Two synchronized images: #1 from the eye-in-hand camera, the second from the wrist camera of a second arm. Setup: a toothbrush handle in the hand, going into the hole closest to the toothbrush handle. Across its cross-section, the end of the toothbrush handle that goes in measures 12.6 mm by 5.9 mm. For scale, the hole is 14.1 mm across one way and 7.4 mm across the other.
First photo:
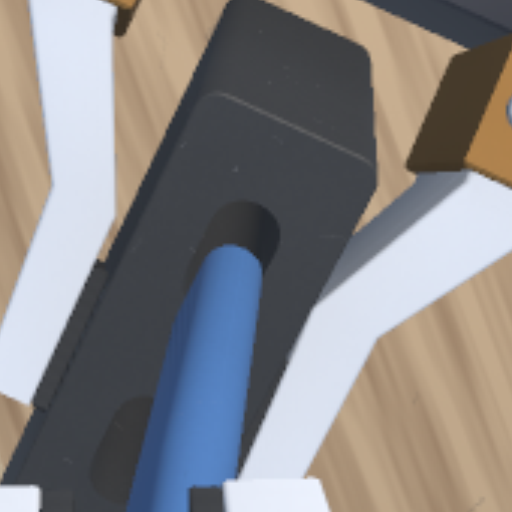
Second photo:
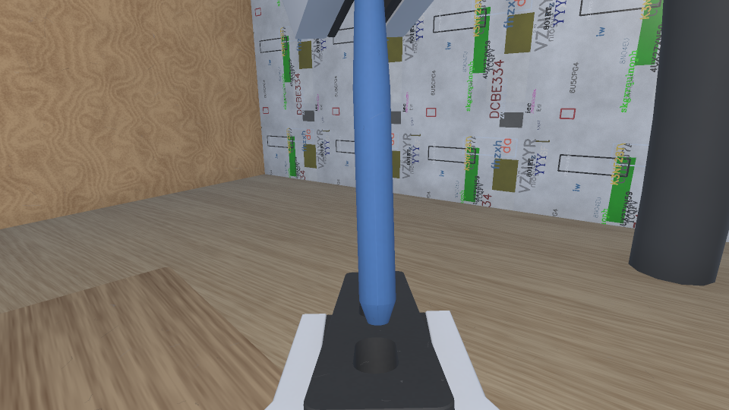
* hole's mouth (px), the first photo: (230, 260)
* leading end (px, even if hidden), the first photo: (220, 284)
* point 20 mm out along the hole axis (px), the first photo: (214, 353)
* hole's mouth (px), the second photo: (375, 353)
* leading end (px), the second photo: (377, 317)
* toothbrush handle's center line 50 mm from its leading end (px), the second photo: (369, 20)
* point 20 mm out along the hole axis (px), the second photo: (371, 237)
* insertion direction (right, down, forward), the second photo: [0.03, 1.00, 0.03]
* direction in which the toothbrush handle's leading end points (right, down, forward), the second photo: [0.03, 1.00, 0.03]
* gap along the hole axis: 6.2 mm
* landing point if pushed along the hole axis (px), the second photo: (379, 353)
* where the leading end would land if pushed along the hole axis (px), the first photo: (225, 258)
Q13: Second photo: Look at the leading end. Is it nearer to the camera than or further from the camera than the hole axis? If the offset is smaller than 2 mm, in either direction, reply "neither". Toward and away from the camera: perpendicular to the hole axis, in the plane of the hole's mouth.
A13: neither
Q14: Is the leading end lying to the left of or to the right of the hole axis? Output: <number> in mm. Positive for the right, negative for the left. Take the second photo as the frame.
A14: 0.6
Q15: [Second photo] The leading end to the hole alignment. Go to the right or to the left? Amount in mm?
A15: left, 0.6 mm
